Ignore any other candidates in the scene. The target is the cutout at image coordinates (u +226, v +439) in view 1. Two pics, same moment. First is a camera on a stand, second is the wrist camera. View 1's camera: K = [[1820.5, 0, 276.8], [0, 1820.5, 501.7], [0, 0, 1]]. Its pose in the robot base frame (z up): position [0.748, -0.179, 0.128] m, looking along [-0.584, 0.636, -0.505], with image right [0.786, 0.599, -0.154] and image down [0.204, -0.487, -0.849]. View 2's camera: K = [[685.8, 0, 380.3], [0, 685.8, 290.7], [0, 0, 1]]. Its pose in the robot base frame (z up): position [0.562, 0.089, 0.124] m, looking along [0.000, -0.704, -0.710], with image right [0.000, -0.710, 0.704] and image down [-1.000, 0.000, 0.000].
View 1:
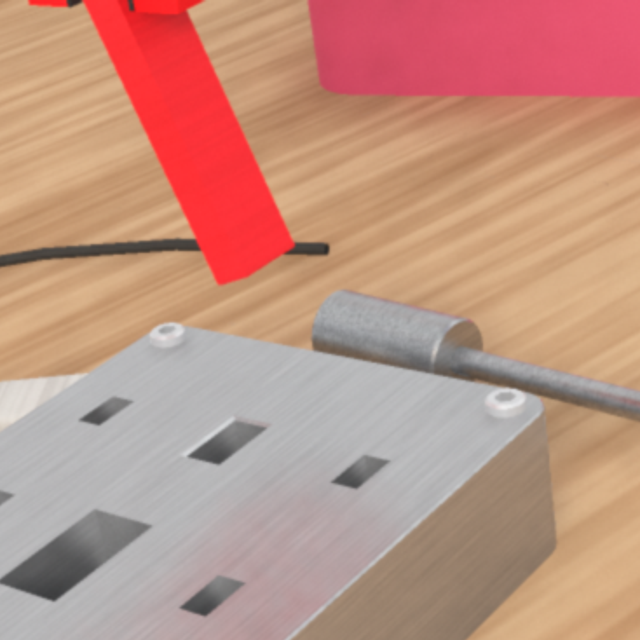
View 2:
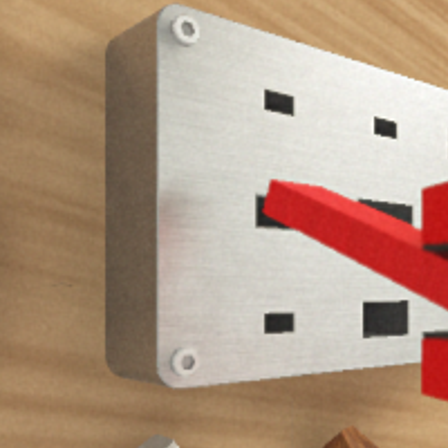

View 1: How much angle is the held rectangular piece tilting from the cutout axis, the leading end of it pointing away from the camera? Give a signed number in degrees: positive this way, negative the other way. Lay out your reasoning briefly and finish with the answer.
If it were straight, the held rectangular piece would be seen about 67° from end-on
It's seen about 82° from end-on
Its tail end leans 82 - 67 = 15° away from the camera, so its leading end points towards the camera
Answer: -15

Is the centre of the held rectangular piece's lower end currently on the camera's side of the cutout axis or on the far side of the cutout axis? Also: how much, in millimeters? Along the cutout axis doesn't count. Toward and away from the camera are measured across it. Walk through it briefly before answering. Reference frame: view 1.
View 1: leading end at (257, 266), cutout at (226, 439)
View 2: leading end at (291, 198), cutout at (279, 213)
Let g be the gap along the axis, d the offset away from view 1's camera, and s the offset to the right in view 1
s ≈ 9.2 mm
In view 1 it looks 24.5 mm out along the axis: 0.88 g + 0.47 d - 0.01 s = 24.5
In view 2 it looks 2.6 mm out along the axis: 0.6 g - 0.68 d - 0.42 s = 2.6
Solving: g = 22.4 mm, d = 10.3 mm
Answer: Far side, 10.3 mm

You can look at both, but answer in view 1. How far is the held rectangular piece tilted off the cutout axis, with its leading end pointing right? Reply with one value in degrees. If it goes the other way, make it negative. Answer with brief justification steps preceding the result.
Leading end at (257, 266)
30 mm back along its center line: (169, 79)
If it were straight, that would be at (223, 71)
The difference has a component of 53.8 px left
At about 6.99 px/mm, that's 53.8 / 6.99 = 7.7 mm
Its tail end leans asin(7.7 / 30) = 15° that way, so its leading end points right
Answer: +15

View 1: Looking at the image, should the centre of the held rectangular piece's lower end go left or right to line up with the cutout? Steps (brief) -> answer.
Leading end at (257, 266), cutout at (226, 439)
Gap along the axis ≈ 22.4 mm
Pushed straight in, it lands at (280, 398)
Its miss has a component of 60.3 px right
Scale that way ≈ 6.54 px/mm
Offset = 60.3 / 6.54 = 9.2 mm
Answer: Left
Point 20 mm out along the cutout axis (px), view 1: (203, 320)
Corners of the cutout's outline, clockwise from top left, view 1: (184, 454), (234, 417), (268, 425), (218, 462)
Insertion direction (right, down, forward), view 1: [0.15, 0.85, 0.50]
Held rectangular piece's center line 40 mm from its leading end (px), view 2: (442, 270)
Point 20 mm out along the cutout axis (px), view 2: (338, 205)
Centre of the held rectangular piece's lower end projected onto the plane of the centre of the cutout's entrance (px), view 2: (226, 208)

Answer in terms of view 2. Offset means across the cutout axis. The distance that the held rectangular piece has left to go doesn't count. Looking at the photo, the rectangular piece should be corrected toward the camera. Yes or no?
No
